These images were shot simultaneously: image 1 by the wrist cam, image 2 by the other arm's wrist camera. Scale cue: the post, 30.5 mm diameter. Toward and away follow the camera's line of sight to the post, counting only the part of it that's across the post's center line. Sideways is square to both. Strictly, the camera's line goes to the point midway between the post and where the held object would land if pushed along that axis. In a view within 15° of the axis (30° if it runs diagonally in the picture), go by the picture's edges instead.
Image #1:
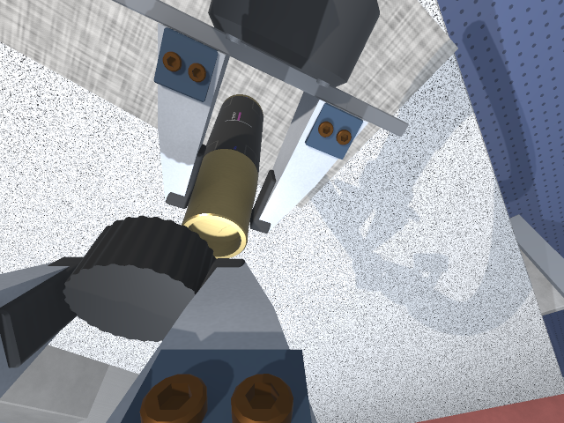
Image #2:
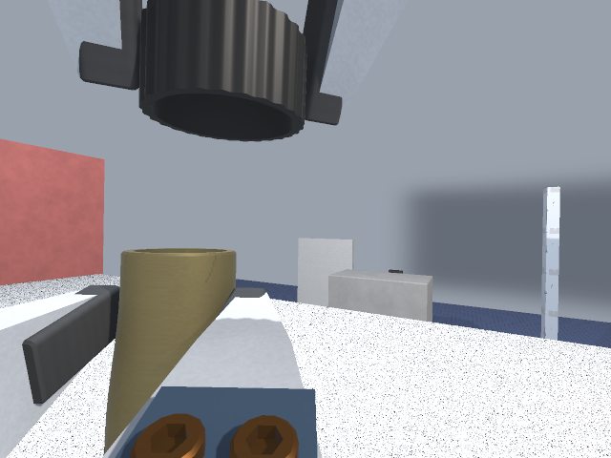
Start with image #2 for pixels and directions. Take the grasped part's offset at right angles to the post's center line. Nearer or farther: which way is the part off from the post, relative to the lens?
Nearer
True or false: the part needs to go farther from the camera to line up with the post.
True
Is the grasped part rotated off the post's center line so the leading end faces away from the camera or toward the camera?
away
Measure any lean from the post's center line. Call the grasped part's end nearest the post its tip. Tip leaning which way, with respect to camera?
Away from the camera.
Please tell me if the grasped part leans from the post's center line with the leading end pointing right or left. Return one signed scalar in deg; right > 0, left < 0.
0
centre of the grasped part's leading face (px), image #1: [159, 259]
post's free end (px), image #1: [213, 239]
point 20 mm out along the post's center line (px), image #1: [205, 276]
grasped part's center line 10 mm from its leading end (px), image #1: [147, 286]
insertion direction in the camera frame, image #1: [-0.01, -0.67, 0.75]
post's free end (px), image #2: [182, 250]
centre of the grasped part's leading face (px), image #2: [227, 121]
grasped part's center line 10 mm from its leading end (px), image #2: [228, 77]
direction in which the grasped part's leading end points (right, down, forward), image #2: [-0.04, 1.00, 0.03]
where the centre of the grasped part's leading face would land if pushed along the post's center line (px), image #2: [223, 255]
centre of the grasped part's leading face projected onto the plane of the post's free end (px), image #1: [183, 197]
